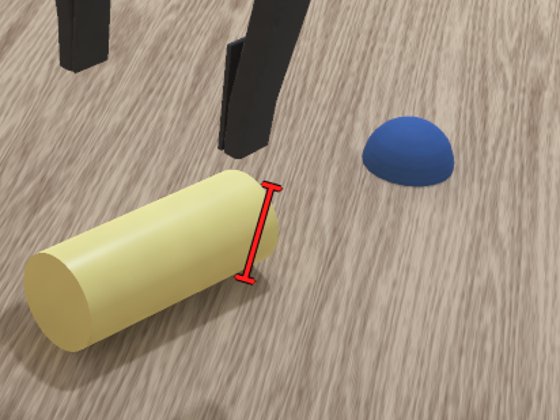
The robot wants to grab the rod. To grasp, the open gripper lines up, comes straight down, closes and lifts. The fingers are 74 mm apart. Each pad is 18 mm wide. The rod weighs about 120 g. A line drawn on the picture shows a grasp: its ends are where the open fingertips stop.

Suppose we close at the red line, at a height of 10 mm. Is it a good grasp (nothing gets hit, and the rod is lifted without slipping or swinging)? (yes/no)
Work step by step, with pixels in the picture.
Open fingertips: (244, 279) and (271, 186)
Way in: a finger hits the rod at (227, 232).
Answer: no
